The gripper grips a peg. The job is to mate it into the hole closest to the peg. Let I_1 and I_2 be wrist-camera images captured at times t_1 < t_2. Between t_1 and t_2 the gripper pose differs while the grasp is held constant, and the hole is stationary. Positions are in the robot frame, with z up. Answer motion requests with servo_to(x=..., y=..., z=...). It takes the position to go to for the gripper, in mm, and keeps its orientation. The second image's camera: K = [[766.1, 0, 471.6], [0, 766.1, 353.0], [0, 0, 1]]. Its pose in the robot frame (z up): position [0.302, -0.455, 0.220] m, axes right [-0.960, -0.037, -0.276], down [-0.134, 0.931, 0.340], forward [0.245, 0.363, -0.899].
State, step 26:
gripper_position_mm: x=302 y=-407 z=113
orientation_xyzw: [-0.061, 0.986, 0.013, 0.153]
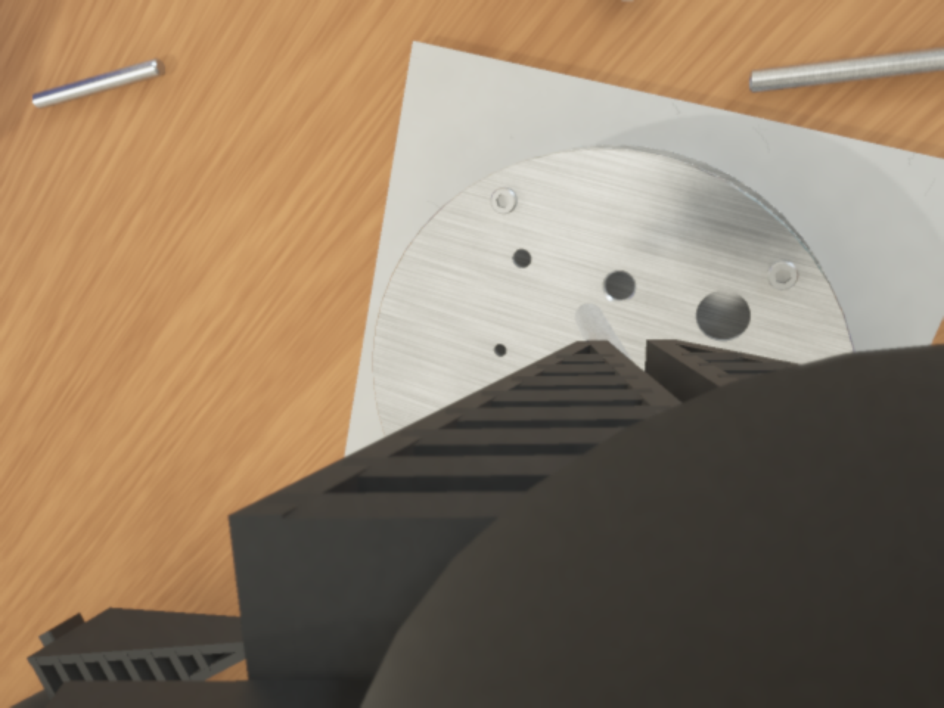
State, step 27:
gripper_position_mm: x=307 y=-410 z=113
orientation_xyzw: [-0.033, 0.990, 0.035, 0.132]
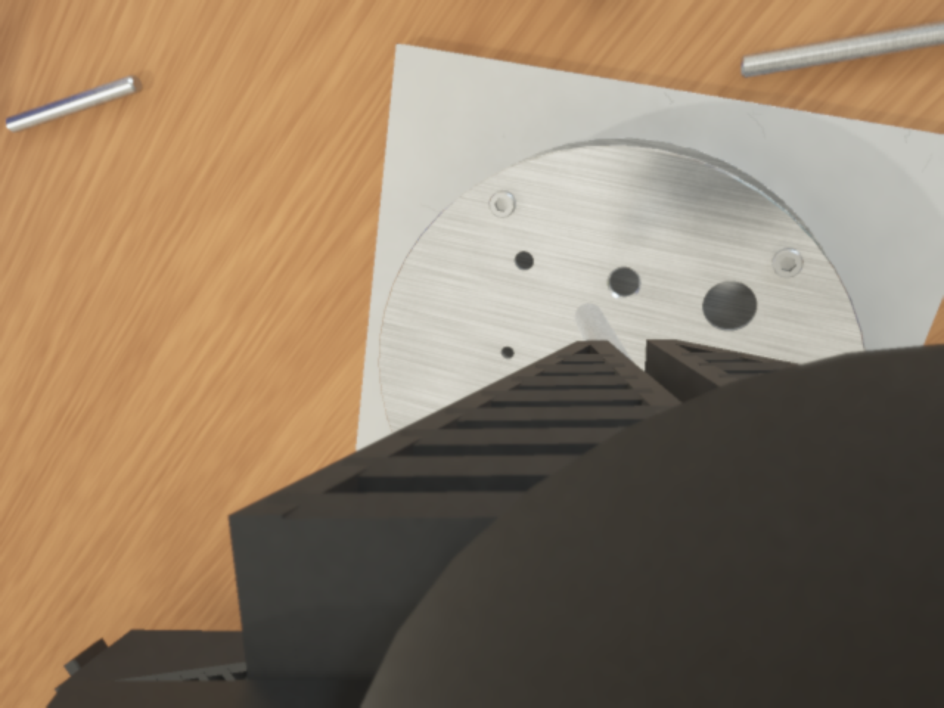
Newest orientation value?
[-0.033, 0.990, 0.035, 0.132]
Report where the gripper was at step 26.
x=302 y=-407 z=113
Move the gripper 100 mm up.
servo_to(x=307, y=-410, z=213)
